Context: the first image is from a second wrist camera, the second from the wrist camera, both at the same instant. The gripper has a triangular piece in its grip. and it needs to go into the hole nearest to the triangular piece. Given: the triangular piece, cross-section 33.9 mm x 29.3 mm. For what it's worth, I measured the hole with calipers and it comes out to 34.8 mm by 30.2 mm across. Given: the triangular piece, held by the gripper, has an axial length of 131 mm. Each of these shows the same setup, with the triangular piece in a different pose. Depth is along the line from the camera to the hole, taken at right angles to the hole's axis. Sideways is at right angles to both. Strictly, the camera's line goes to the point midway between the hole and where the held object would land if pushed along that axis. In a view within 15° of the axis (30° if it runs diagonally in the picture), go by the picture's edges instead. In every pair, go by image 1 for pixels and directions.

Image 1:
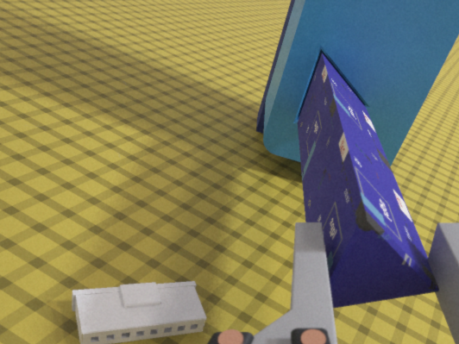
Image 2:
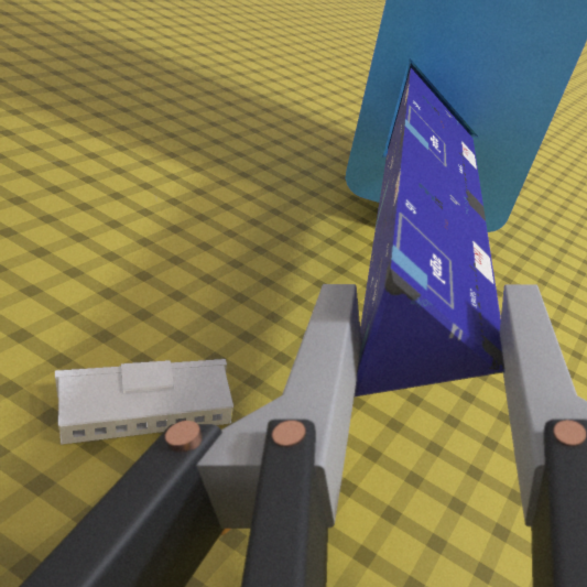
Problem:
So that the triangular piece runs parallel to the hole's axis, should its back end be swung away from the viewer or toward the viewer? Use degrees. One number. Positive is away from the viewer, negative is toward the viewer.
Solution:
0

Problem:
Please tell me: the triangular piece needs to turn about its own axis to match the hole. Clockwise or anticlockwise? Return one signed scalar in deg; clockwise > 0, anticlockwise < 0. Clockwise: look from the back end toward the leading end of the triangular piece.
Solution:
0

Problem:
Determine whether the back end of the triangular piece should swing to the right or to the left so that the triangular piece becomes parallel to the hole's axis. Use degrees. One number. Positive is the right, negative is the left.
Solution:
0

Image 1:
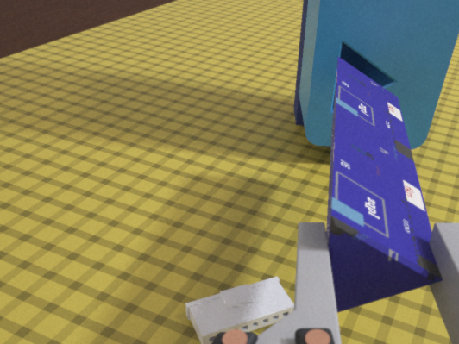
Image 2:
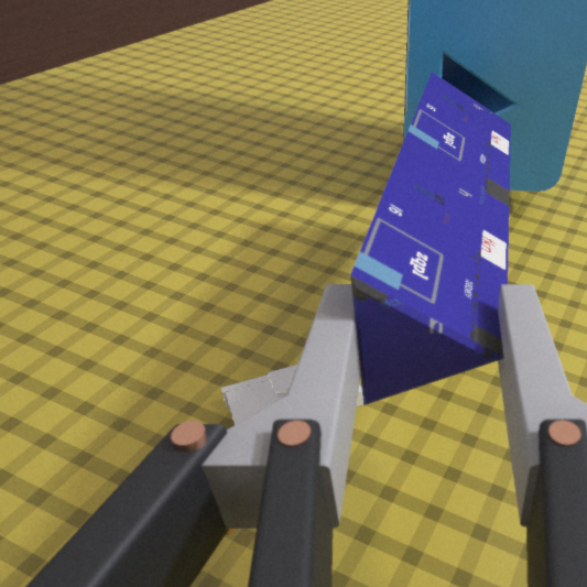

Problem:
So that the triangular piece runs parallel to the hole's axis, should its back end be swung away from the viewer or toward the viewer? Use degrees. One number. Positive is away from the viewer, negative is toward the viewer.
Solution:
6

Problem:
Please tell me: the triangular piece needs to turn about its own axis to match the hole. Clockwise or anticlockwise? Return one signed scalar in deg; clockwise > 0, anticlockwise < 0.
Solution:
4

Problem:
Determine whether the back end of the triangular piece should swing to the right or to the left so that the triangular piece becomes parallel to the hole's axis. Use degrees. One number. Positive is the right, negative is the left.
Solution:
6

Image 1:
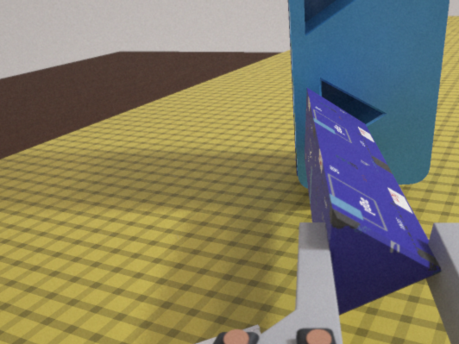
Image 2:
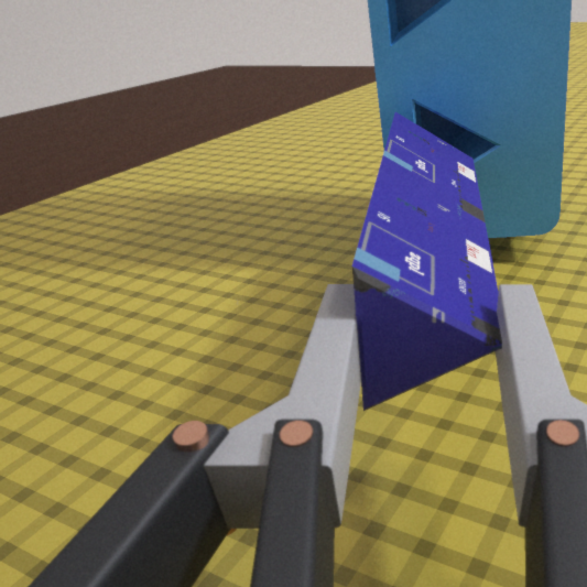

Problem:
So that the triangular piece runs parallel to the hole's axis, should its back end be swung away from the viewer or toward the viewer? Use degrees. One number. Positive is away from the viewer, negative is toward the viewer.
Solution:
0

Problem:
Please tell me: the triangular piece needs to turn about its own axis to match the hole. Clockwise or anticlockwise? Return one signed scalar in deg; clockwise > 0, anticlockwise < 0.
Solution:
-4

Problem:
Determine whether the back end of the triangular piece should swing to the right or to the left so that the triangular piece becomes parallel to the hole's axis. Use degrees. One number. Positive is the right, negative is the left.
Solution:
0

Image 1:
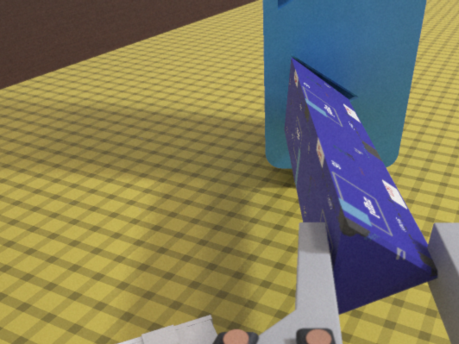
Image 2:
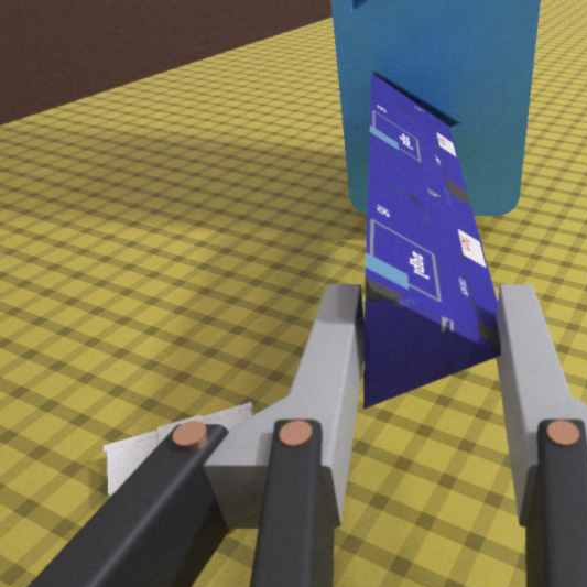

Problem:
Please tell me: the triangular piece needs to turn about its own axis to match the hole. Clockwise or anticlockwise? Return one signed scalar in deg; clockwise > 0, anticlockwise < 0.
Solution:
-5

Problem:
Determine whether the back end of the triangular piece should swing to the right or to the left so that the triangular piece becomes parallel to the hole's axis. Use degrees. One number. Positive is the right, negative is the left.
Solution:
-4

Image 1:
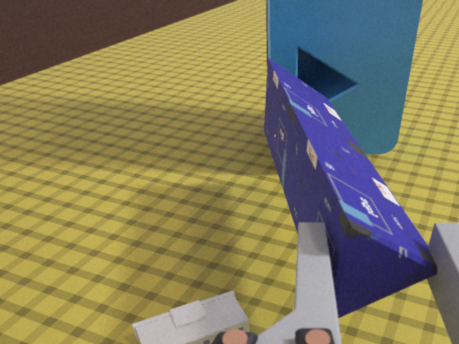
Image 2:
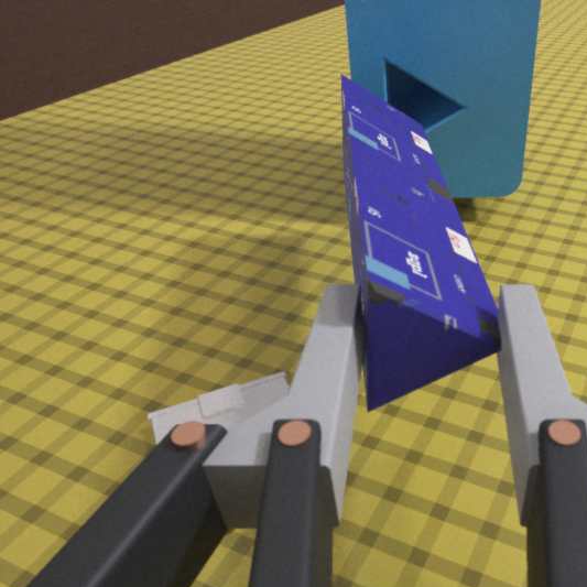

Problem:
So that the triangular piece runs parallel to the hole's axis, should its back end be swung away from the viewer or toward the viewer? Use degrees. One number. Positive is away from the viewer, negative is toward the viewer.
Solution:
-2

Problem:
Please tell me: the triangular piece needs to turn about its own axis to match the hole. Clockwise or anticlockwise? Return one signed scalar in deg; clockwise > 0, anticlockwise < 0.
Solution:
-4

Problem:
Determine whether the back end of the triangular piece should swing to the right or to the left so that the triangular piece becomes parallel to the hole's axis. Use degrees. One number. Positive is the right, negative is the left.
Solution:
-6
